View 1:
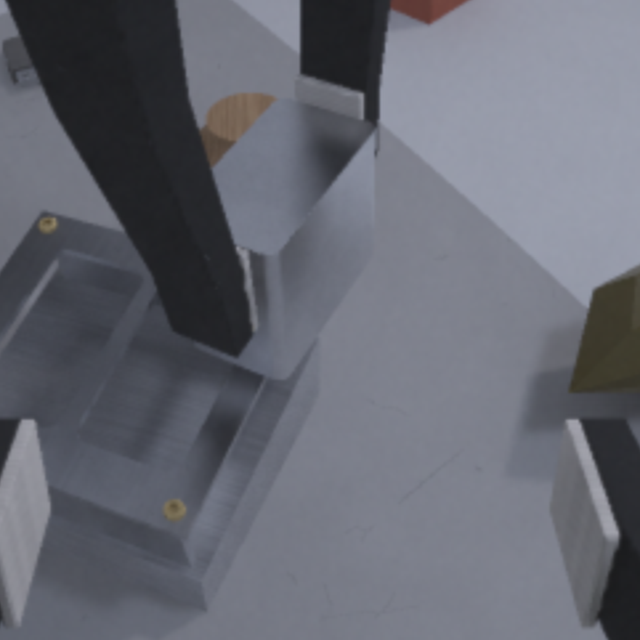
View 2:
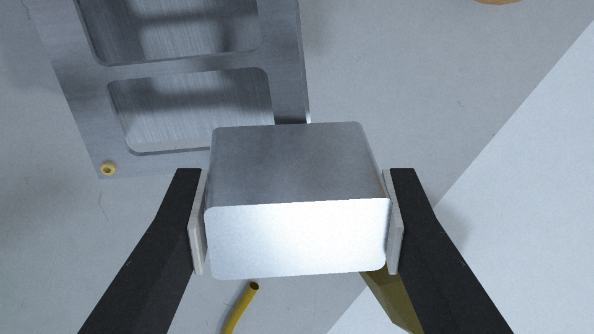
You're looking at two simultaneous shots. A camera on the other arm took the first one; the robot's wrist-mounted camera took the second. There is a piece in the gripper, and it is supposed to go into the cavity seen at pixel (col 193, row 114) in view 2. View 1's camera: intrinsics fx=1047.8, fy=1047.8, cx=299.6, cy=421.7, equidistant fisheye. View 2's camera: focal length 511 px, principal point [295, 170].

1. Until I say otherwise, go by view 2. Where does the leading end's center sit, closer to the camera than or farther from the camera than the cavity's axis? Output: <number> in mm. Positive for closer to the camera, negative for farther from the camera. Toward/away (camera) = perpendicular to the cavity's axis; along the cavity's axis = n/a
-10.8
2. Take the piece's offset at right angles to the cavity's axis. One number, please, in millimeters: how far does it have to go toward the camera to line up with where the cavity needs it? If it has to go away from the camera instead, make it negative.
+10.8 mm
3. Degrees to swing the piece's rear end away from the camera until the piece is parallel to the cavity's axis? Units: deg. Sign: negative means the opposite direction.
2
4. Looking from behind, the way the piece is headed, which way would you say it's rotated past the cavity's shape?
Clockwise.
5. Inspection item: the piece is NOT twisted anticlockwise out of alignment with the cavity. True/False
True
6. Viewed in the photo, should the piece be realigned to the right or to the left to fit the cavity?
Left
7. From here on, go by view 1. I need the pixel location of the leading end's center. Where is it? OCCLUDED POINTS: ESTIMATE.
[286, 295]
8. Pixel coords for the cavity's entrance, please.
[169, 369]
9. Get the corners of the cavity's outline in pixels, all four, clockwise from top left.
[164, 276], [265, 305], [176, 475], [70, 437]
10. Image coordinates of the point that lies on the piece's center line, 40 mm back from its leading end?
[278, 189]
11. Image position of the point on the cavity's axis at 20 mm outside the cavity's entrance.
[157, 326]
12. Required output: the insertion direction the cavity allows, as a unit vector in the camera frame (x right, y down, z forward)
[0.06, 0.51, 0.86]
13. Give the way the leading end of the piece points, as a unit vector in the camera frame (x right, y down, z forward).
[0.04, 0.59, 0.81]
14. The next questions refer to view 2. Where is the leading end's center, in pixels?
[288, 158]
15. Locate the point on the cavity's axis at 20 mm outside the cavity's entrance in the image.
[183, 143]
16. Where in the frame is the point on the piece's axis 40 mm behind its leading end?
[297, 226]
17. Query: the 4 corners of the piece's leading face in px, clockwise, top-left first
[210, 127], [363, 120], [357, 186], [217, 194]
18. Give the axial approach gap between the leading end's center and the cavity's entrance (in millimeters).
2.9 mm
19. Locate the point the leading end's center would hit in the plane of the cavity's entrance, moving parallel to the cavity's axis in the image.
[288, 154]
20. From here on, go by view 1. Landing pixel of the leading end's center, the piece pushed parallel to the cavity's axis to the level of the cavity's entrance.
[286, 301]
